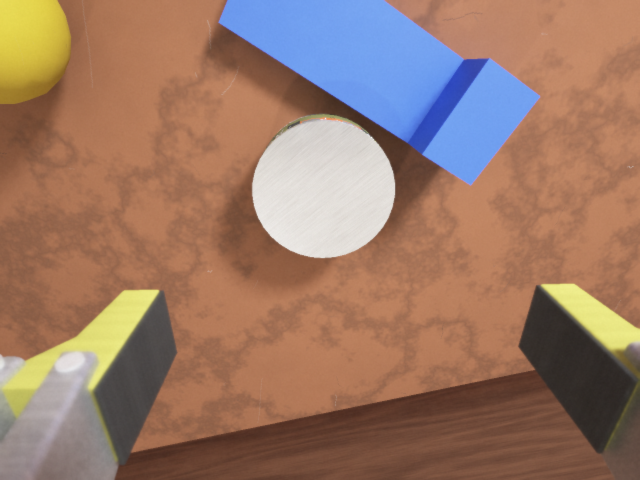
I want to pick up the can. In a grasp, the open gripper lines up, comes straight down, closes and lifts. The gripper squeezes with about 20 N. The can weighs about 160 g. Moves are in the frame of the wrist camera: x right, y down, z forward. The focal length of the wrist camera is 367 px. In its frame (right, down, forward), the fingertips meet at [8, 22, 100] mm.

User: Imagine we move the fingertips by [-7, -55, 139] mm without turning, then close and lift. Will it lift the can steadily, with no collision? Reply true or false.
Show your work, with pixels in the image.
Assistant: Open fingertips: [246, 189] and [395, 187]
Their height above the table: 14 mm
Way in: clear.
The fingers overlap it by 21 mm from their tips.
Width at the pads: 84 mm
Once gripped, the pads press on it head-on.
Weight: about 160 g
Center of mass: [323, 186], 3 mm horizontally from the middle of where it's gripped
The pads can hold that.
Answer: true

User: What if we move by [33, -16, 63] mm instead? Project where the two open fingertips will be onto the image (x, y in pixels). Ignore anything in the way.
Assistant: [303, 254] and [520, 252]

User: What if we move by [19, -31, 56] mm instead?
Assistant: [270, 219] and [496, 216]

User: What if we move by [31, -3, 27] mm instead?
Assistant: [294, 297] and [573, 293]

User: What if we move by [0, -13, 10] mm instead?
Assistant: [185, 270] and [507, 266]

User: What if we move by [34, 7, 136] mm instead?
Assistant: [310, 285] and [460, 283]

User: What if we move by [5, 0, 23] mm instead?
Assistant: [213, 307] and [502, 302]
